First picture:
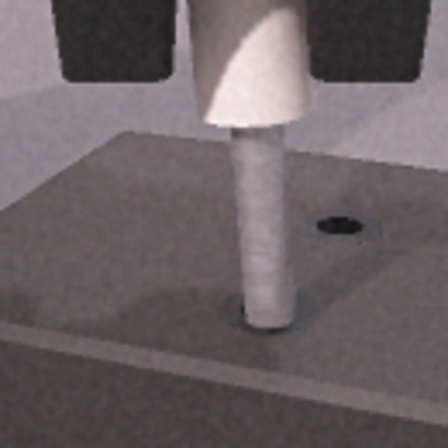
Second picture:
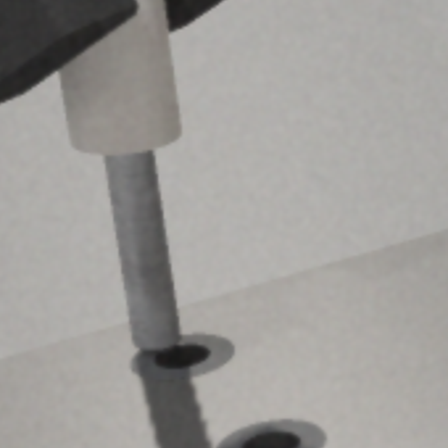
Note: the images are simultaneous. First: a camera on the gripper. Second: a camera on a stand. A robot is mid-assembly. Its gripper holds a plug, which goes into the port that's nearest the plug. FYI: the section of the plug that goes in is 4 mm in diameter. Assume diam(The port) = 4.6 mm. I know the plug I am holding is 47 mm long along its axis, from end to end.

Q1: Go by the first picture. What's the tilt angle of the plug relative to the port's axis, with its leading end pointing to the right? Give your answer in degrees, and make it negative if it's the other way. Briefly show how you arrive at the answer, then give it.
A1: Leading end at x=271, y=323
20 mm back along its center line: x=254, y=83
If it were straight, that would be at x=273, y=82
The difference has a component of 19.7 px to the left
At about 13.51 px/mm, that's 19.7 / 13.51 = 1.5 mm
Its rear end leans asin(1.5 / 20) = 4° that way, so its leading end points to the right
=> +4
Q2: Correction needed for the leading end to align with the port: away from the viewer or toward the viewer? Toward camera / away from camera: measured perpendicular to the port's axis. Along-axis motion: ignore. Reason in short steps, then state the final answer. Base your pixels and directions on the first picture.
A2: The first picture: leading end at x=271, y=323, port at x=269, y=310
The second picture: leading end at x=158, y=347, port at x=182, y=357
Let g be the gap along the axis, d the offset away from the first picture's camera, and s the offset to the right in the first picture
s ≈ 0.2 mm
In the first picture it looks -1.0 mm out along the axis: 0.9 g + 0.44 d = -1.0
In the second picture it looks 1.1 mm out along the axis: 0.91 g - 0.33 d - 0.23 s = 1.1
Solving: g = 0.2 mm, d = -2.8 mm
=> Away
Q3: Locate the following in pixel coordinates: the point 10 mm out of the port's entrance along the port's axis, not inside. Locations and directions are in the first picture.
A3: x=270, y=197
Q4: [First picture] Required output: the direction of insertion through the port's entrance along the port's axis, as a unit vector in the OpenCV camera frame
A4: [0.00, 0.87, 0.49]
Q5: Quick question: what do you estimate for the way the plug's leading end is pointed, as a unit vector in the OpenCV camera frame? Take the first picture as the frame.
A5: [0.07, 0.87, 0.49]
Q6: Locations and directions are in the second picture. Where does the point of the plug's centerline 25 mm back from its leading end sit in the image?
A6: x=113, y=50
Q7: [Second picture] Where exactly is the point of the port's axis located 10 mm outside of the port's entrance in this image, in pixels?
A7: x=158, y=244
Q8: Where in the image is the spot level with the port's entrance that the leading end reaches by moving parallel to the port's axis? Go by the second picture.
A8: x=158, y=350
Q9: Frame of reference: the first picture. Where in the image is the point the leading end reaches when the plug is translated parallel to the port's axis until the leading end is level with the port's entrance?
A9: x=271, y=326
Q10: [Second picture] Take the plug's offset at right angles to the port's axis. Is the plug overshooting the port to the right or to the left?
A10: left
